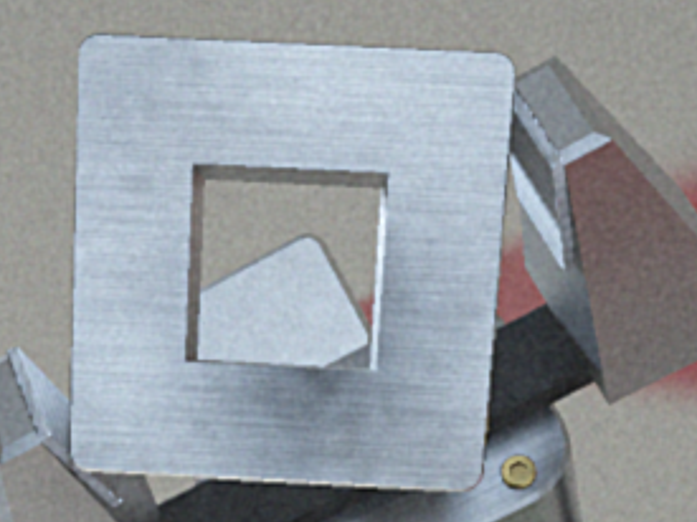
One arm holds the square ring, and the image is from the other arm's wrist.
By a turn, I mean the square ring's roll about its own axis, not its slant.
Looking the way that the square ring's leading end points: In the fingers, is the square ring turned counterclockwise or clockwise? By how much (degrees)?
Counterclockwise, 30 degrees
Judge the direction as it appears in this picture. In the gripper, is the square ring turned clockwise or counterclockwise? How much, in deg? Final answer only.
Clockwise, 30 degrees
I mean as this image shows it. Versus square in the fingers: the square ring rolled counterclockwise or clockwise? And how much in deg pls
Clockwise, 30 degrees
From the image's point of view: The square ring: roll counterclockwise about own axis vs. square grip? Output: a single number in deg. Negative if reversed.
-30
